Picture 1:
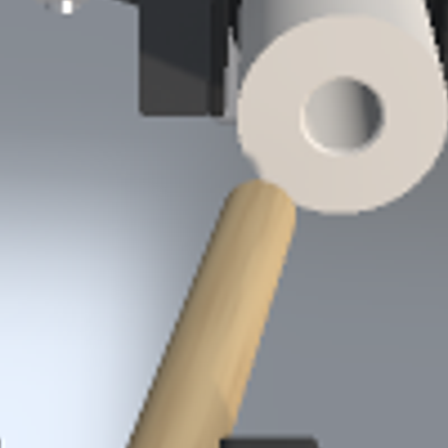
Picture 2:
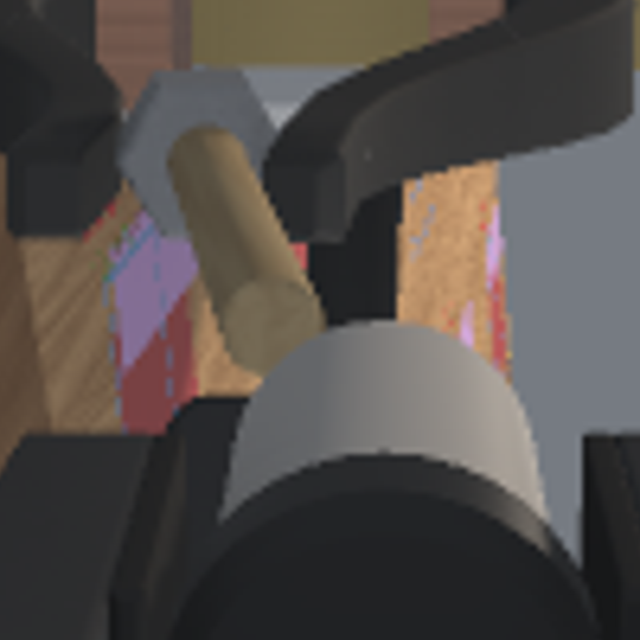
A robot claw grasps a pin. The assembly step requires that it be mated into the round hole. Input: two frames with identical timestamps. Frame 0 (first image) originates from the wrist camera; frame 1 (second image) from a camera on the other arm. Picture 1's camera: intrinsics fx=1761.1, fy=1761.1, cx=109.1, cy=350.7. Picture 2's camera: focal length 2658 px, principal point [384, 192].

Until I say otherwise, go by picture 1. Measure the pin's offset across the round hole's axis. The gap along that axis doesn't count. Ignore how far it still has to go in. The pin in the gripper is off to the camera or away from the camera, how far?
Away from the camera, 7.3 mm.
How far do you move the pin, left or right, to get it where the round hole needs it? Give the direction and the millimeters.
7.8 mm right
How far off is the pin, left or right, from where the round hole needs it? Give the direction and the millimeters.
7.8 mm left
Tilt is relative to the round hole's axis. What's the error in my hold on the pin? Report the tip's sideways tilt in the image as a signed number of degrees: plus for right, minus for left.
8°
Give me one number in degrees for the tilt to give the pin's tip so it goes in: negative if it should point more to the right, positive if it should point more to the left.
+8°
